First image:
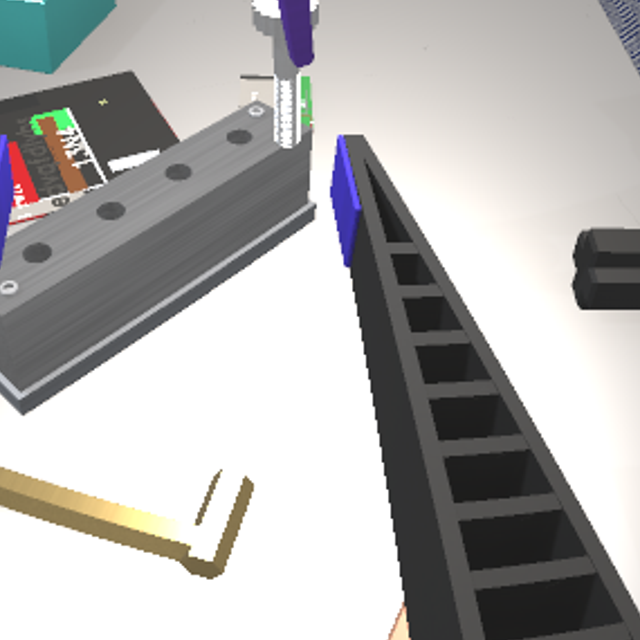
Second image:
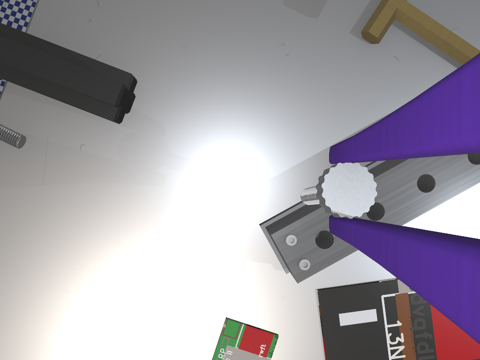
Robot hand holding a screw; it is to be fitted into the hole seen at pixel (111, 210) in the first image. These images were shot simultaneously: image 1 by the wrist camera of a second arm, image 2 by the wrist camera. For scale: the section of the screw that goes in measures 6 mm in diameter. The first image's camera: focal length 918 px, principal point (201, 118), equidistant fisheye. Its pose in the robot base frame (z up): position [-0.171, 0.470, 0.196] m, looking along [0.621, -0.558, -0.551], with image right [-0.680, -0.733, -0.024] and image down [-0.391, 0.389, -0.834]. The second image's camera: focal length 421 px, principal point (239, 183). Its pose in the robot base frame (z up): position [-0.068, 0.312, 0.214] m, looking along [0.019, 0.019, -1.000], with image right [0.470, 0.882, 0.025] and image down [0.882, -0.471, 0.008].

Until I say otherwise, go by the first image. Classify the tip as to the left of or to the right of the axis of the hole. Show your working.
Tip at (287, 140), hole at (111, 210)
Gap along the axis ≈ 8.1 mm
Pushed straight in, it lands at (286, 167)
Its miss has a component of 177.4 px to the right
Scale that way ≈ 4.2 px/mm
Offset = 177.4 / 4.2 = 42.2 mm
So: Right
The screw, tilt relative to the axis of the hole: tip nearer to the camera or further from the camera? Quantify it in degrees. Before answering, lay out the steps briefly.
If it were straight, the screw would be seen about 55° from end-on
It's seen about 49° from end-on
Its tail end leans 55 - 49 = 6° nearer to the camera, so its tip points further from the camera
So: 6 degrees further
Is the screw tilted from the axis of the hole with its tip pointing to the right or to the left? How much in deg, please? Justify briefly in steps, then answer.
Tip at (287, 140)
20 mm back along its center line: (286, 73)
If it were straight, that would be at (290, 68)
The difference has a component of 4.3 px to the left
At about 4.36 px/mm, that's 4.3 / 4.36 = 1.0 mm
Its tail end leans asin(1.0 / 20) = 3° that way, so its tip points to the right
So: 3 degrees right
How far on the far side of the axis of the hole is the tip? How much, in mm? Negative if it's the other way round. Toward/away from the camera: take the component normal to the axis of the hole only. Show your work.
The first image: tip at (287, 140), hole at (111, 210)
The second image: tip at (308, 196), hole at (426, 183)
Let g be the gap along the axis, d the offset away from the first image's camera, and s the offset to the right in the first image
s ≈ 42.3 mm
In the first image it looks 12.2 mm out along the axis: 0.78 g + 0.62 d - 0.08 s = 12.2
In the second image it looks 5.1 mm across the axis (down is positive): 0.98 d - 0.22 s = 5.1
Solving: g = 8.3 mm, d = 14.7 mm
So: 14.7
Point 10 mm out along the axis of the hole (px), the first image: (107, 176)
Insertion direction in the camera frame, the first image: [0.02, 0.83, 0.55]
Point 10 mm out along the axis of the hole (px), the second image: (439, 183)
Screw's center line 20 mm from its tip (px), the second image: (326, 193)
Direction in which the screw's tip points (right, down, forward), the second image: [-0.10, 0.07, 0.99]
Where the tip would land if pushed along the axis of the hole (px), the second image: (304, 195)
